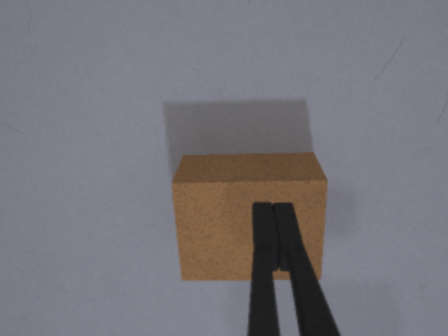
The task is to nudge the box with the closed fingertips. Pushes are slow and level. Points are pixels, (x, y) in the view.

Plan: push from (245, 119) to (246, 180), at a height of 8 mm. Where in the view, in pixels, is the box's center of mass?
(249, 215)

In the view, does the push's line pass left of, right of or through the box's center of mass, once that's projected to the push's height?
Through it

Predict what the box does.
It slides along with almost no turn.
